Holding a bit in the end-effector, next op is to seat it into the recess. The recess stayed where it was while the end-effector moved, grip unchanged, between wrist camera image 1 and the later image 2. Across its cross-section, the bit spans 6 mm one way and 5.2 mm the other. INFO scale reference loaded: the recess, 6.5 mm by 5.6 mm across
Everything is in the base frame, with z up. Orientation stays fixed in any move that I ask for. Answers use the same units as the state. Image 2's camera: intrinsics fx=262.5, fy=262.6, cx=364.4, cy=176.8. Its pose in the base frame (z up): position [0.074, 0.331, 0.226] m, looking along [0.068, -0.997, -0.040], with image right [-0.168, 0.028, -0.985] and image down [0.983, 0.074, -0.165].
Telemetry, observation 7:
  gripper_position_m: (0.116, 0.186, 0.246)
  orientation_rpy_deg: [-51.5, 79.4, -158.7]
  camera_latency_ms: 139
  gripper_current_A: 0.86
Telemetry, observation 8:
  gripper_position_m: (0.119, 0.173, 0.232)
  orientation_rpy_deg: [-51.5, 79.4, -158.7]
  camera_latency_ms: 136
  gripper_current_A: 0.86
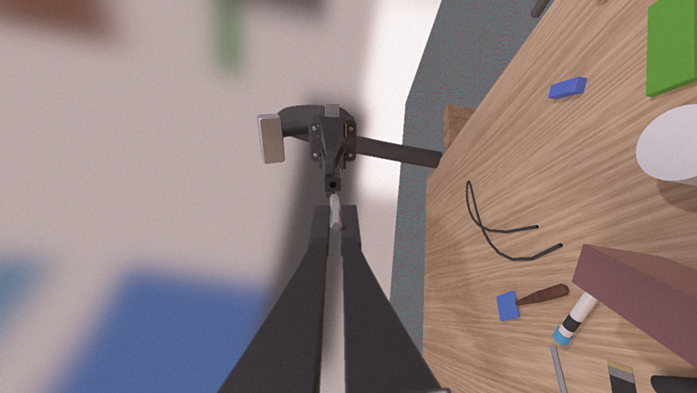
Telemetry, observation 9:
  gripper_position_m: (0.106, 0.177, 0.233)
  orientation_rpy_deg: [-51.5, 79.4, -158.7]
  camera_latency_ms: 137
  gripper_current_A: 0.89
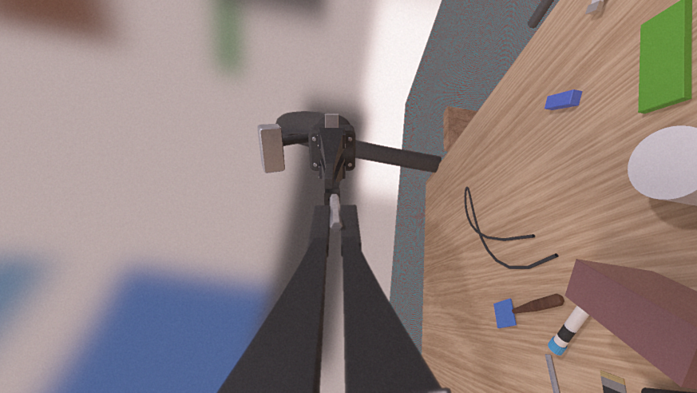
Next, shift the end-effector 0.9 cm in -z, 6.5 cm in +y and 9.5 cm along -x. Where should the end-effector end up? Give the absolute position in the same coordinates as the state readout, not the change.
(0.011, 0.242, 0.224)
